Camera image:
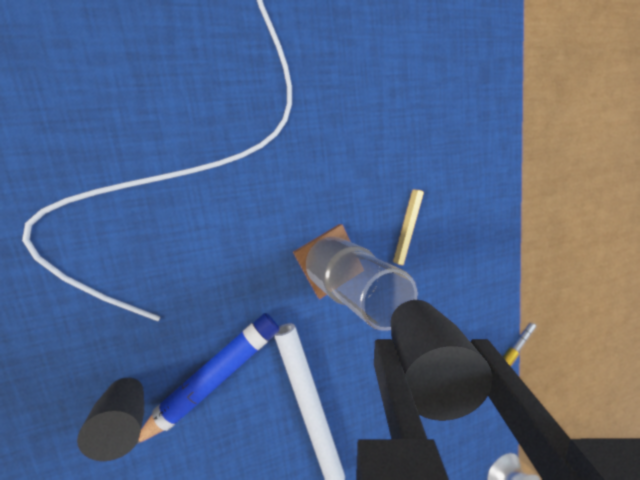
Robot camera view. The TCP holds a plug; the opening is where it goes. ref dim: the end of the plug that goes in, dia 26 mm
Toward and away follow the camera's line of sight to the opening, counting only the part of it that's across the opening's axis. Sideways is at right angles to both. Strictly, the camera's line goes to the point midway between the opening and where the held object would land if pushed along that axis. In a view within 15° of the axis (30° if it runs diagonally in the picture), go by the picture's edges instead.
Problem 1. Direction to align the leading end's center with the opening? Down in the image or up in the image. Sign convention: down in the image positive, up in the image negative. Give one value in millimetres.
-1.9

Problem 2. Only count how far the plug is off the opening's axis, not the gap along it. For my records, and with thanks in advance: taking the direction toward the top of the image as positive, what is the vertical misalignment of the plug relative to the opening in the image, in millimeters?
-1.9 mm

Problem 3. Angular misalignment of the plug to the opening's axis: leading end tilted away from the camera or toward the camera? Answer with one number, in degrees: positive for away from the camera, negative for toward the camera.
12

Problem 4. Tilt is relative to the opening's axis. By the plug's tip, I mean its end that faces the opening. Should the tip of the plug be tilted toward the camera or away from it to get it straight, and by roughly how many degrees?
Toward the camera, 12°

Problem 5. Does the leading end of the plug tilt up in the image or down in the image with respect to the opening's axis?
Up

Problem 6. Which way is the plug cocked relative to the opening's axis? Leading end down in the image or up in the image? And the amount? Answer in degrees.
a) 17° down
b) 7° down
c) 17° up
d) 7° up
c

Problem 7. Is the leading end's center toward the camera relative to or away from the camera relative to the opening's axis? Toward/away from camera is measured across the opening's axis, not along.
Away
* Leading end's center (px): [414, 320]
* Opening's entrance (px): [390, 300]
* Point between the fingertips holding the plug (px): [430, 351]
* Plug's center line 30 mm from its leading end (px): [439, 369]
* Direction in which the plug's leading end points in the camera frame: [0.00, -0.29, 0.96]
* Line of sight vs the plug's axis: 34°
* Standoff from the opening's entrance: 19.3 mm
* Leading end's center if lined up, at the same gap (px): [414, 315]
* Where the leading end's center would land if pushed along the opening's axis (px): [389, 304]
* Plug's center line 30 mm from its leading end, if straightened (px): [468, 356]
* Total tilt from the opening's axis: 20°
